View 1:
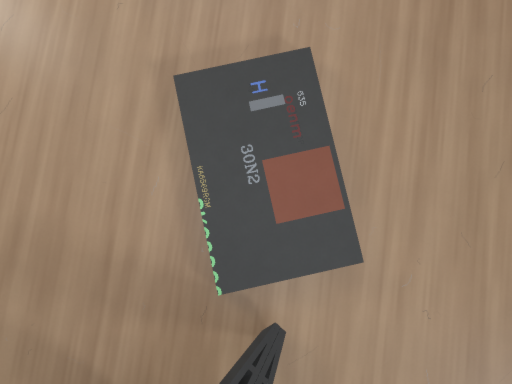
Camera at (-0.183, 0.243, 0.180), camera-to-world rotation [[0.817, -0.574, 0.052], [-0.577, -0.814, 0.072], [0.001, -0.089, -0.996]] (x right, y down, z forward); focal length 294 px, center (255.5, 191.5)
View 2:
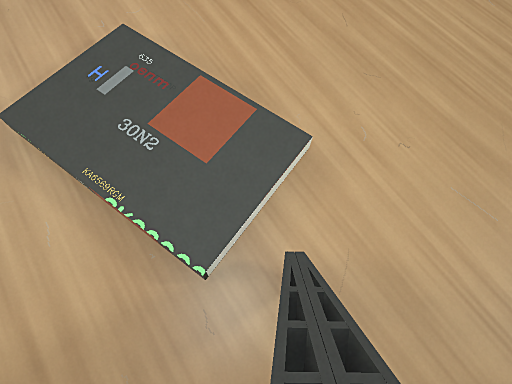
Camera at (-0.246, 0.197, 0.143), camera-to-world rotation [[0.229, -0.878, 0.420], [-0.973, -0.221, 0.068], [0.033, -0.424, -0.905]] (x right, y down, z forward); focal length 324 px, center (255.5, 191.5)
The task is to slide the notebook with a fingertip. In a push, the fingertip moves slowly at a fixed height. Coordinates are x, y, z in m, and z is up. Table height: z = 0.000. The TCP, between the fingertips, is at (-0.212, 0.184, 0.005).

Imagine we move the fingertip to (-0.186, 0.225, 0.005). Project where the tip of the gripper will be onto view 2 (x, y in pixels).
(219, 192)

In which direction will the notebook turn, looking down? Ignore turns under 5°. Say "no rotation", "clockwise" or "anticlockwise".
no rotation

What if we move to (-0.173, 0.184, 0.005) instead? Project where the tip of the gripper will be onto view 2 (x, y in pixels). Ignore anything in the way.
(308, 186)

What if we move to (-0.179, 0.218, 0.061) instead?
(232, 102)

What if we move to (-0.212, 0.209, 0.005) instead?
(238, 253)
